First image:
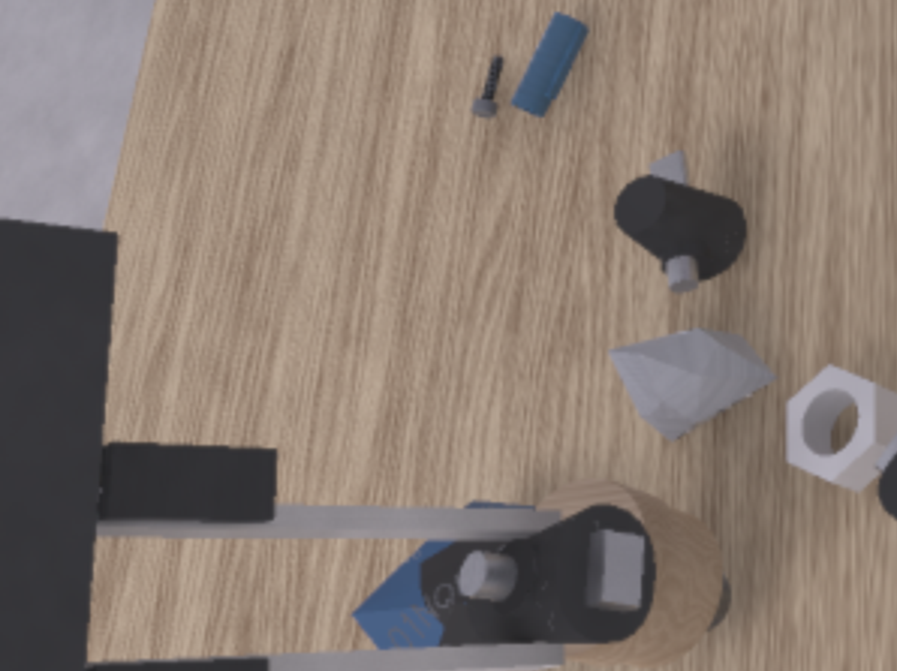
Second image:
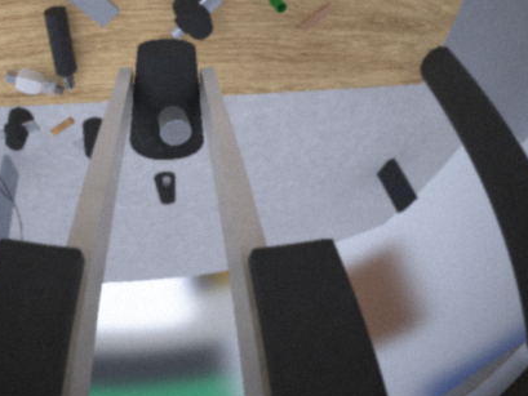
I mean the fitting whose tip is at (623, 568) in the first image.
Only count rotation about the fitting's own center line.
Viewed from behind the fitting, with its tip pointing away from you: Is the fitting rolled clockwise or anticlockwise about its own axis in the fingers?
anticlockwise
